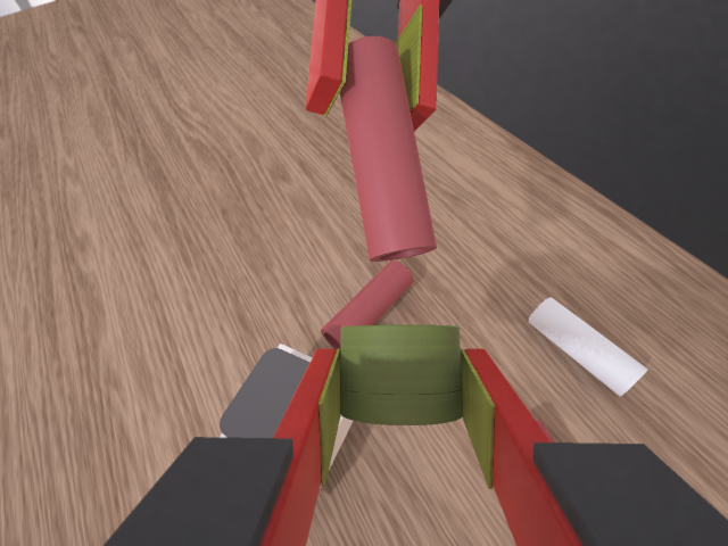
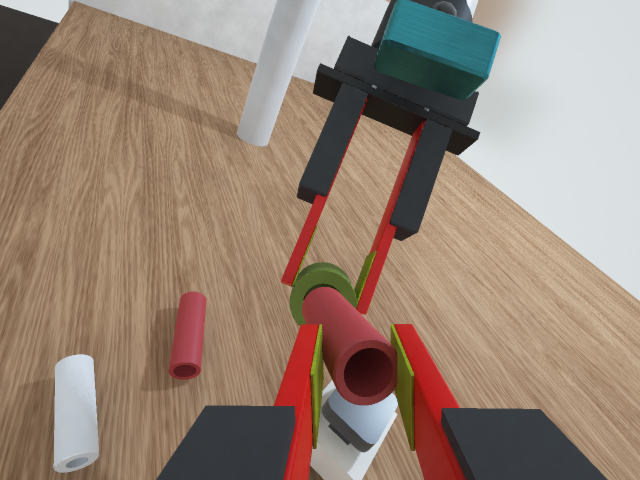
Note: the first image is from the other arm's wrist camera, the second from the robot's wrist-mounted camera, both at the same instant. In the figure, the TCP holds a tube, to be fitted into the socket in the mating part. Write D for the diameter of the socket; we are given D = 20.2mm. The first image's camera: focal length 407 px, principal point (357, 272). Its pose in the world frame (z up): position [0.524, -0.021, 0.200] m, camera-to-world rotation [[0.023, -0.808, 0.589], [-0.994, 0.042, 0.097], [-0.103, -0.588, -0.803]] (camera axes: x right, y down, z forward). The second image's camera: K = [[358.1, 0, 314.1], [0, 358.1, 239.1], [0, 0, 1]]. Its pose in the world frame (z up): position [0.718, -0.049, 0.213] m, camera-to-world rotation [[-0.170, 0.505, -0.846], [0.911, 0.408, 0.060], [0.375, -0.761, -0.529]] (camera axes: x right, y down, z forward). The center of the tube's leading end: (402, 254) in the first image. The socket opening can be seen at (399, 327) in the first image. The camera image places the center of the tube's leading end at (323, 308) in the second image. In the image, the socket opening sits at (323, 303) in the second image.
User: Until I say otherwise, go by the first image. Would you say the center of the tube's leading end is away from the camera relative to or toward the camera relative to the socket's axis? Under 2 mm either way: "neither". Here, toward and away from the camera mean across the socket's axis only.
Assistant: Toward
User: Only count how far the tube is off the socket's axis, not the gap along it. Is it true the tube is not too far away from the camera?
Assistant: Yes
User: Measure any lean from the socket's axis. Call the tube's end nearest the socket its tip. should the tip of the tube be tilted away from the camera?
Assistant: no
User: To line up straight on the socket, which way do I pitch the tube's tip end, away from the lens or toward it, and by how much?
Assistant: Toward the lens, 4.6°
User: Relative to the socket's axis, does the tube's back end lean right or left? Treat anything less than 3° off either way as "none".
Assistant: Left
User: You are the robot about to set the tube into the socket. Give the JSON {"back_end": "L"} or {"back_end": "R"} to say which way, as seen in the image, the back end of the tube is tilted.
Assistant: {"back_end": "L"}
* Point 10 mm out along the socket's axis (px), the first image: (398, 292)
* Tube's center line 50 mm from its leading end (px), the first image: (372, 93)
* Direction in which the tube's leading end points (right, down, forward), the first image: [0.17, 0.98, -0.10]
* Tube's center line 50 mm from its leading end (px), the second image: (356, 354)
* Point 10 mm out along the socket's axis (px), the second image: (323, 309)
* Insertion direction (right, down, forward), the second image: [0.01, -0.10, 0.99]
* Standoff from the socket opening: 20.8 mm
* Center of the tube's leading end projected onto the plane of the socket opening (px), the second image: (323, 296)
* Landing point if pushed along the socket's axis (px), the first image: (404, 326)
